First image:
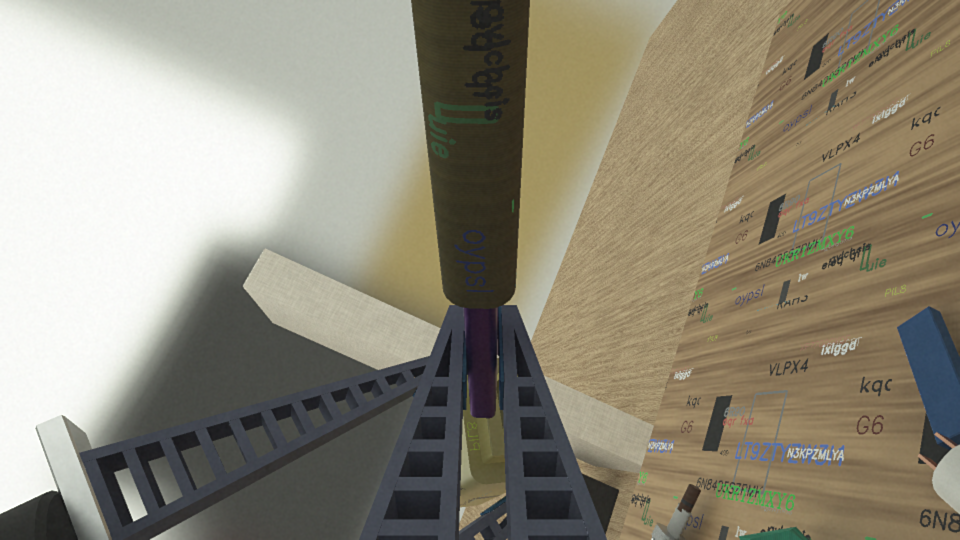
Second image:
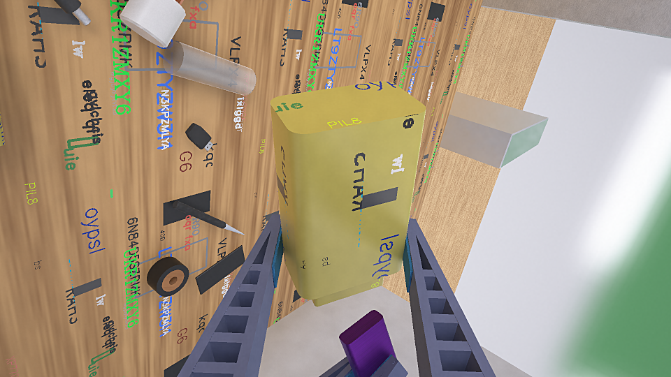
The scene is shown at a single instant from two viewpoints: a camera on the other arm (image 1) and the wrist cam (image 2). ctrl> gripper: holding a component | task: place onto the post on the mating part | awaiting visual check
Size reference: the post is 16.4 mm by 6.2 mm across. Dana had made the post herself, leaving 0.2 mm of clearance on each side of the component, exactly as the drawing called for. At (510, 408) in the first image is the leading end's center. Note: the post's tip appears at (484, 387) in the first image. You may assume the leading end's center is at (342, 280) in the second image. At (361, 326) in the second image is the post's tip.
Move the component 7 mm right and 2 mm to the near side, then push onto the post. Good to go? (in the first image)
Not yet. That move goes the wrong way. Swing the component's rear end 17° right and 9° to the near side, pivoting on its leading end. Twist it 13° counterclockwise, as seen from its rear end. Shift the component 7 mm left and 2 mm to the near side. Then push it straight on.
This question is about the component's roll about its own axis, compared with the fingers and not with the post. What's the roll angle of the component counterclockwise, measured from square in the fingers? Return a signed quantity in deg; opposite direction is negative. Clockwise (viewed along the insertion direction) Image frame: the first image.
+25
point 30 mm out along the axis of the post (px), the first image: (485, 436)
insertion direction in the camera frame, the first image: [-0.01, -0.62, -0.78]
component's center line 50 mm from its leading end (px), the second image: (346, 154)
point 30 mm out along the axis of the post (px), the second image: (335, 257)
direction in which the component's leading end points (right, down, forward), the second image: [-0.01, 0.81, 0.59]
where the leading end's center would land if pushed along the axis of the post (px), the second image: (354, 313)
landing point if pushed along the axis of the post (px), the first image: (512, 381)
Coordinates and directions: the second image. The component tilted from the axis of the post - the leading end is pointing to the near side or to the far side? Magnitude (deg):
far side, 13°
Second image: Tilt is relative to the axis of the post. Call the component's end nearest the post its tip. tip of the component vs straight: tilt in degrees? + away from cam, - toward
+13°
